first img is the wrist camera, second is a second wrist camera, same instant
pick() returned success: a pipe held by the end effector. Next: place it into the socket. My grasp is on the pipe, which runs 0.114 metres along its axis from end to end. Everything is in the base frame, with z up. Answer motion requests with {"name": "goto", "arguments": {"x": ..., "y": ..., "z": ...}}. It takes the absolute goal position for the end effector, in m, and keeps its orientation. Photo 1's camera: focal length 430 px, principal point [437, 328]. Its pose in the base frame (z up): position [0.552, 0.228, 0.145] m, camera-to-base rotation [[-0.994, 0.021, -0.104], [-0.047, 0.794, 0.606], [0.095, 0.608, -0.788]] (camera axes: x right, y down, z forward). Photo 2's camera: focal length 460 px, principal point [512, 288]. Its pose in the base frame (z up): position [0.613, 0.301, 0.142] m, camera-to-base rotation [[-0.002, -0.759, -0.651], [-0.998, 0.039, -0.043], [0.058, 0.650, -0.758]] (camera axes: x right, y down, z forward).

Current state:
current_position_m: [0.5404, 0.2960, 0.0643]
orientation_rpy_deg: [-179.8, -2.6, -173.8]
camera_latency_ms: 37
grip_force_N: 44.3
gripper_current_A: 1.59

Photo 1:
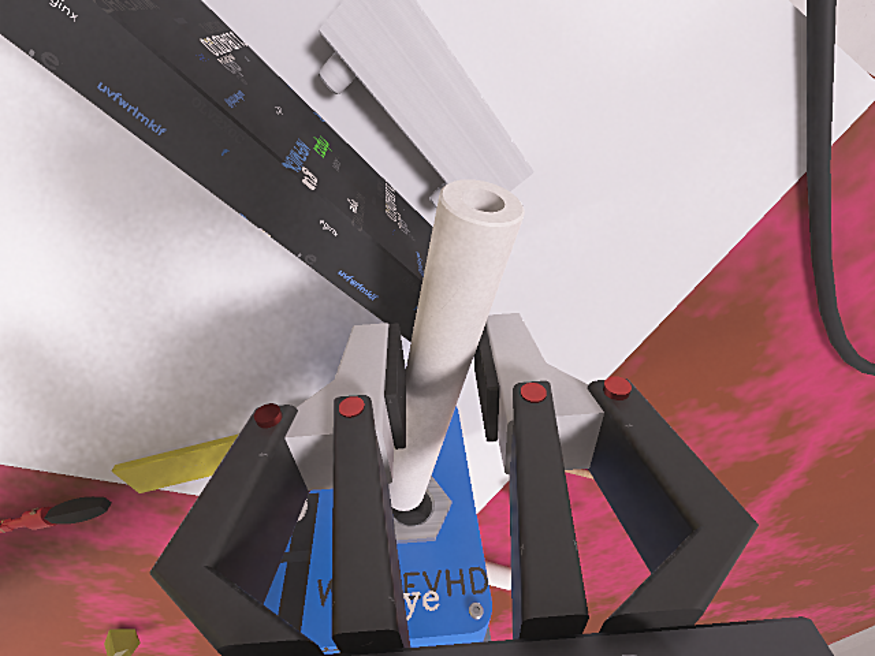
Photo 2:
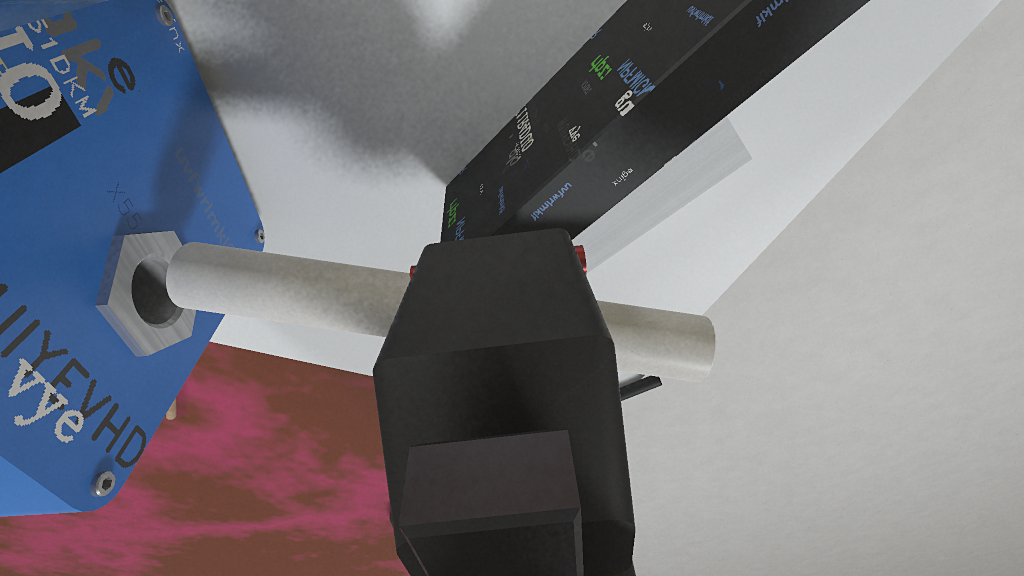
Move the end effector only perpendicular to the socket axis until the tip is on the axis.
{"name": "goto", "arguments": {"x": 0.5376, "y": 0.2960, "z": 0.0658}}
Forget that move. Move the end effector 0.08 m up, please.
{"name": "goto", "arguments": {"x": 0.5404, "y": 0.2960, "z": 0.1443}}
